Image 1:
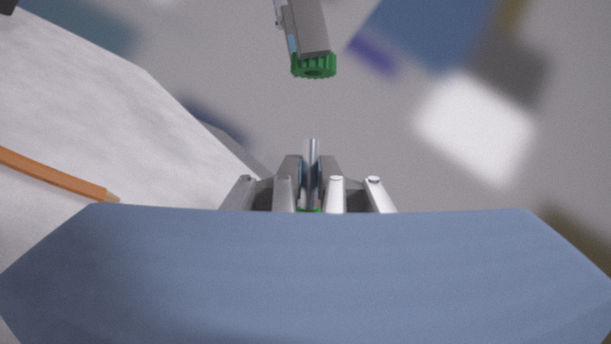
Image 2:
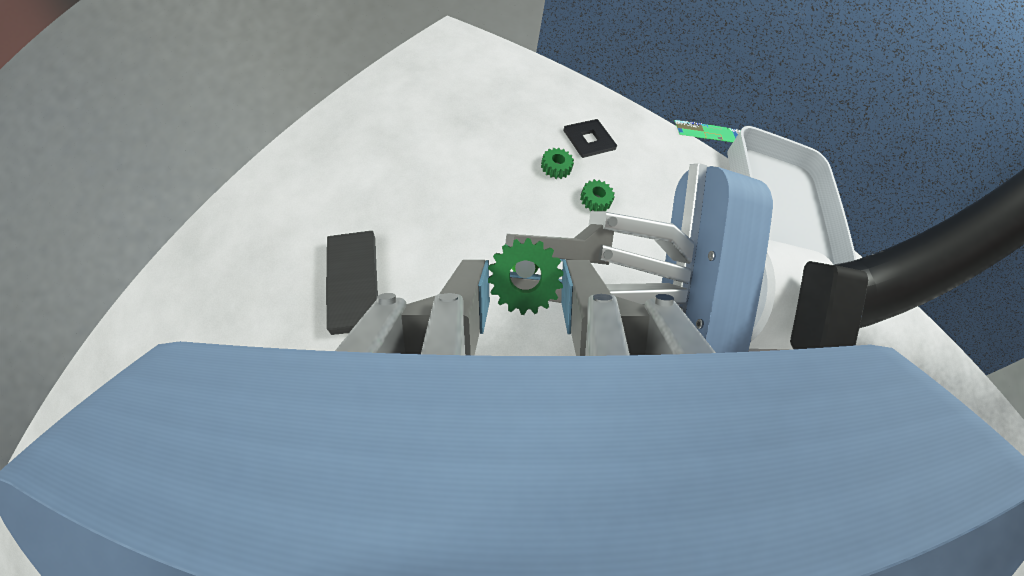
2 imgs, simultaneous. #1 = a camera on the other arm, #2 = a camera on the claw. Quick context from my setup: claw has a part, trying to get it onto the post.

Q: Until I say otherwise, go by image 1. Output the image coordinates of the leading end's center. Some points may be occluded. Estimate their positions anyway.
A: (313, 73)

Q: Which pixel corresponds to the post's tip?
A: (310, 139)

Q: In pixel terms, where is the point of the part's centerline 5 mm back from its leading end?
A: (313, 64)

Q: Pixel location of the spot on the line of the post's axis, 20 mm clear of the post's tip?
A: (312, 101)

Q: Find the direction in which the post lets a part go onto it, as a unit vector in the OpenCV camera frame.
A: [-0.03, 1.00, 0.06]

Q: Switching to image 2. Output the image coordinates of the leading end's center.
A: (525, 274)

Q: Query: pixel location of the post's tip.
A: (525, 267)

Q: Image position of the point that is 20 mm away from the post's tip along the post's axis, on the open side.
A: (525, 271)

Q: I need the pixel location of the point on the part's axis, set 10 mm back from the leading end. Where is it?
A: (525, 277)

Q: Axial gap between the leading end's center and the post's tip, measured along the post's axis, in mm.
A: 35 mm

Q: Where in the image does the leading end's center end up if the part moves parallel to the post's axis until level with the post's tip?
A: (525, 267)

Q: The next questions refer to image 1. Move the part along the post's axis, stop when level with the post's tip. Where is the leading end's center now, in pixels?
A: (311, 139)
